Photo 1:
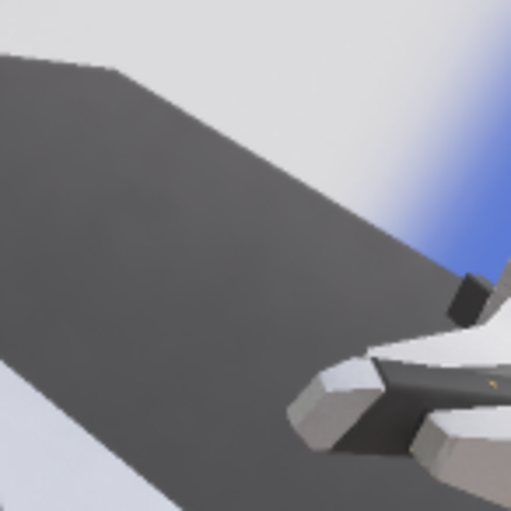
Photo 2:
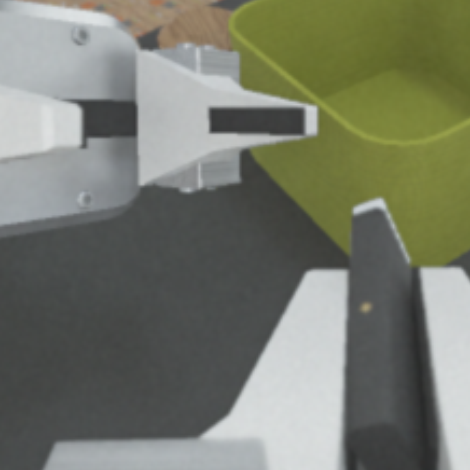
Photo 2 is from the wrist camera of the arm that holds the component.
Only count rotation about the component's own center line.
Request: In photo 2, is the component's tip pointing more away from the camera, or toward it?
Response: away
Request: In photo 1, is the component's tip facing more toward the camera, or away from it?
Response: toward
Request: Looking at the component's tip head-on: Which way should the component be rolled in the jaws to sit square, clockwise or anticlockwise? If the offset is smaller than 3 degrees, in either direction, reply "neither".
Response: anticlockwise
